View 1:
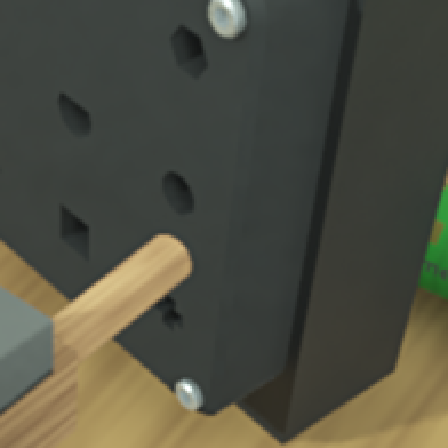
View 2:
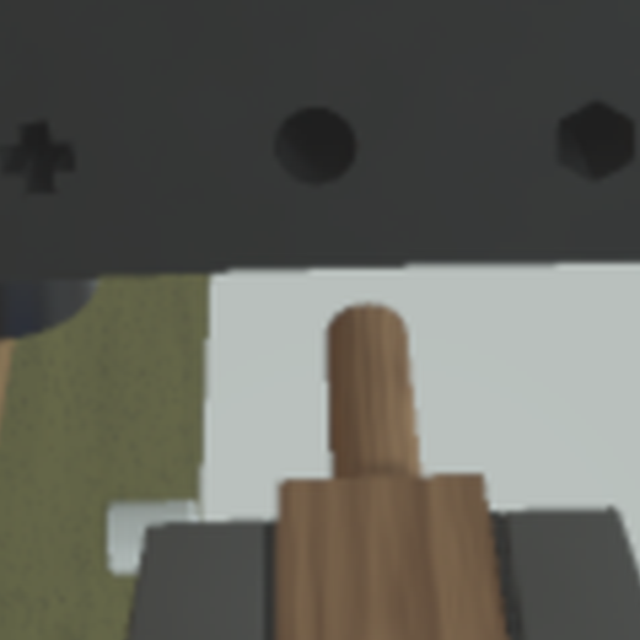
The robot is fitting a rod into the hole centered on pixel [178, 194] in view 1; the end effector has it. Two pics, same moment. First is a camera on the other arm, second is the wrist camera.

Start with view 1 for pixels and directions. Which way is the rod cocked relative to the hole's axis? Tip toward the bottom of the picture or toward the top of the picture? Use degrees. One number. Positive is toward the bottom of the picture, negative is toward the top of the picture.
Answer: -7
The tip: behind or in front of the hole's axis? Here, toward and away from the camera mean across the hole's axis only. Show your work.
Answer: View 1: tip at (175, 254), hole at (178, 194)
View 2: tip at (366, 331), hole at (315, 146)
Let g be the gap along the axis, d the offset away from view 1's camera, and s the offset downward in view 1
s ≈ 7.6 mm
In view 1 it looks 4.3 mm out along the axis: 0.84 g + 0.53 d - 0.01 s = 4.3
In view 2 it looks 4.7 mm across the axis (right is positive): -0.8 d - 0.6 s = 4.7
Solving: g = 12.5 mm, d = -11.6 mm
So: in front
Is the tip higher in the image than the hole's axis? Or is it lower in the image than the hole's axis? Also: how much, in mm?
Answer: 7.6 mm lower
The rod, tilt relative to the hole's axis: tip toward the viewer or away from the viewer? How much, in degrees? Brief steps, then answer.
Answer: If it were straight, the rod would be seen about 59° from end-on
It's seen about 52° from end-on
Its tail end leans 59 - 52 = 7° toward the viewer, so its tip points away from the viewer
So: 7 deg away
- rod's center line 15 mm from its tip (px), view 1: (108, 307)
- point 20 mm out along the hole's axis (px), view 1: (78, 248)
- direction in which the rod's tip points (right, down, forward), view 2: [-0.04, -0.68, 0.73]
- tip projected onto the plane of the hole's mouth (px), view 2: (363, 277)
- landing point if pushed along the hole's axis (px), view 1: (238, 218)
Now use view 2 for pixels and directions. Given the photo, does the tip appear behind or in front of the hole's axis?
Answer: behind
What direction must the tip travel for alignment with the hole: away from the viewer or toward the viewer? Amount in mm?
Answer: 13.2 mm toward
